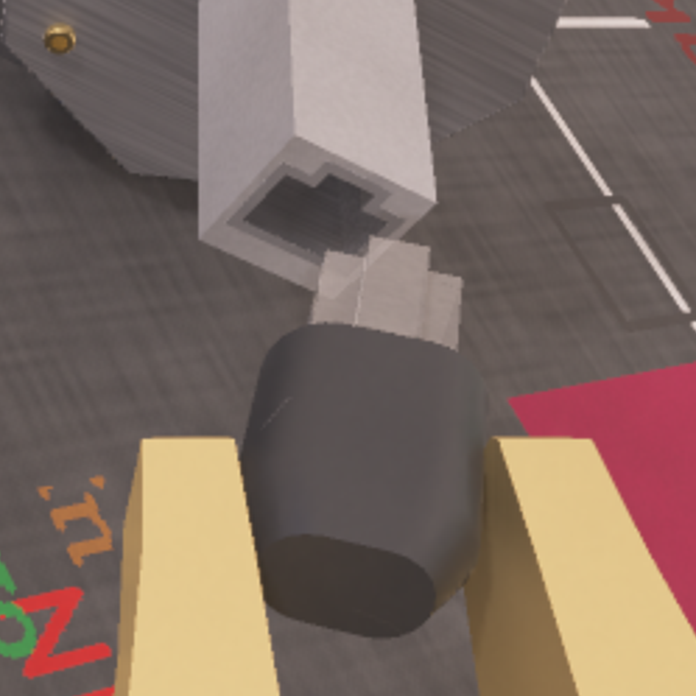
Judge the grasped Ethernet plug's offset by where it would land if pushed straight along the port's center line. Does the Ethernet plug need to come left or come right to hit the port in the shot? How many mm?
Left, 6 mm
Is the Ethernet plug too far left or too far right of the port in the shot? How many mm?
Right, 6 mm
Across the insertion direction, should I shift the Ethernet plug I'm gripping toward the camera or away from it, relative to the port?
I should shift it away from the camera.
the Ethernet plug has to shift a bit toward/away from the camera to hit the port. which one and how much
away, 7 mm
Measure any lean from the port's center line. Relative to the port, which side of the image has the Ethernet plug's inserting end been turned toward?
Right
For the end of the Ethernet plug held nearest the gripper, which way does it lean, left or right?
left
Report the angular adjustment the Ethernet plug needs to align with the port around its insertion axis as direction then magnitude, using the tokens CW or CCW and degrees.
CW 25
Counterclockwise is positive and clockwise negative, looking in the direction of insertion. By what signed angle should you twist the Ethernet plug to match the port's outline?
-25°
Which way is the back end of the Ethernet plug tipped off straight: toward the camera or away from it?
The back end is tipped toward the camera.
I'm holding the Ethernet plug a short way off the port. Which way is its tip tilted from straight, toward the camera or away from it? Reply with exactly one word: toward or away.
away
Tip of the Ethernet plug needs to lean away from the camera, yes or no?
No
